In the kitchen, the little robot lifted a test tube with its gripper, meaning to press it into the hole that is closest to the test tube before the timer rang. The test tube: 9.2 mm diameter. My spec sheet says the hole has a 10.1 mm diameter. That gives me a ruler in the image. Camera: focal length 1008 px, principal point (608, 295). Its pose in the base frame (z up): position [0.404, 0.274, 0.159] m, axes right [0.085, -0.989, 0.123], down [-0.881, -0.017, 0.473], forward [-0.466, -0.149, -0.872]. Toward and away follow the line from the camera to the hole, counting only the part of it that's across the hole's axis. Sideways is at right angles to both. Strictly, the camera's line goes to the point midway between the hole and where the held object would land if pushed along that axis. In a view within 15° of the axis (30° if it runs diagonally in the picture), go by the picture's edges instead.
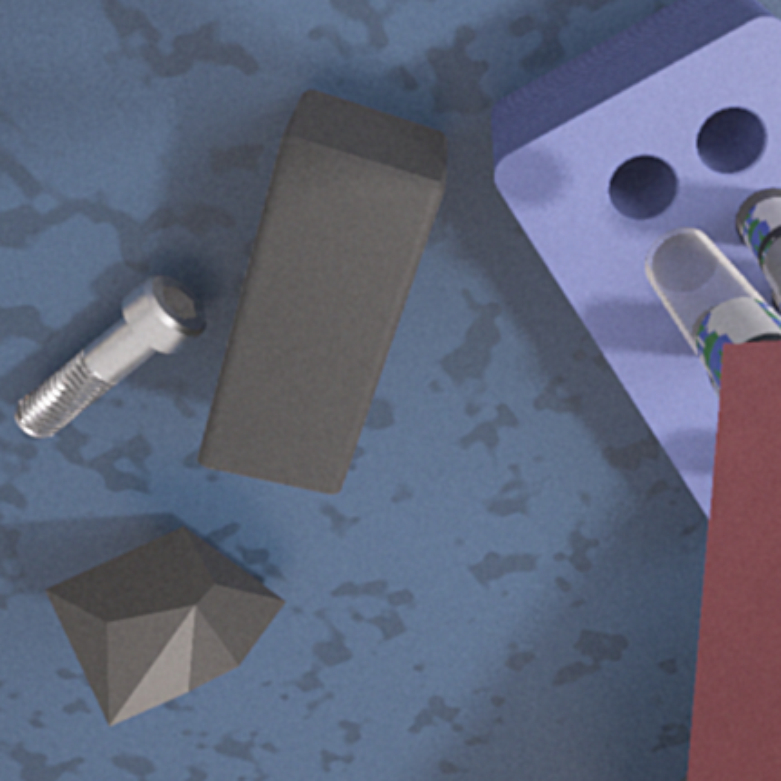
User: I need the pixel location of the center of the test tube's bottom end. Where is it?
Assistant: (678, 259)
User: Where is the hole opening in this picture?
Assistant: (643, 188)
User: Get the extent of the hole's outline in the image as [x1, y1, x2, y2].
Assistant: [608, 156, 677, 220]
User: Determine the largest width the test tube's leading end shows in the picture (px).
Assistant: 66 px
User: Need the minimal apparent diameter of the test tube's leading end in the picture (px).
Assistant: 58 px
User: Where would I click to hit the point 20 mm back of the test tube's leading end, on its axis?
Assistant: (728, 325)
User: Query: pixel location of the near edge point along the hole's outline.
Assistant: (630, 158)
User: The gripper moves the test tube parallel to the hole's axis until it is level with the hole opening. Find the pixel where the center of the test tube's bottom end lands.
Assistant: (650, 192)
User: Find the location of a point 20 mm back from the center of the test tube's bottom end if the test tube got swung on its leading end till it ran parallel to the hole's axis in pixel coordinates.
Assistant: (712, 341)
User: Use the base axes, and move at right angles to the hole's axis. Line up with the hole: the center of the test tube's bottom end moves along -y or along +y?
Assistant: +y
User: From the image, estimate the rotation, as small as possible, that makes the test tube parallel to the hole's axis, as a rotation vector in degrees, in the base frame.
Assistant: [-5, -6, 0]
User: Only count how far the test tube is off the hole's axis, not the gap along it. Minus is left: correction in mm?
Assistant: -1 mm
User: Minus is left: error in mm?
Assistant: 1 mm
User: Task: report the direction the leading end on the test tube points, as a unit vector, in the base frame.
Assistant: [-0.10, 0.08, -0.99]
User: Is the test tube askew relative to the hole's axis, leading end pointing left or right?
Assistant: left
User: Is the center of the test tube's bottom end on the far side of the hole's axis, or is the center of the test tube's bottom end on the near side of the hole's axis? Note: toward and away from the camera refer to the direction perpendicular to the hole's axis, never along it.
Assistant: far side
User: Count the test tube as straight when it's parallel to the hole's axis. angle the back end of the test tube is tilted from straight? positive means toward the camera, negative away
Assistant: +2.9°
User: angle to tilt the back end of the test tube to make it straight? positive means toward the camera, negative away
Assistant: -2.9°
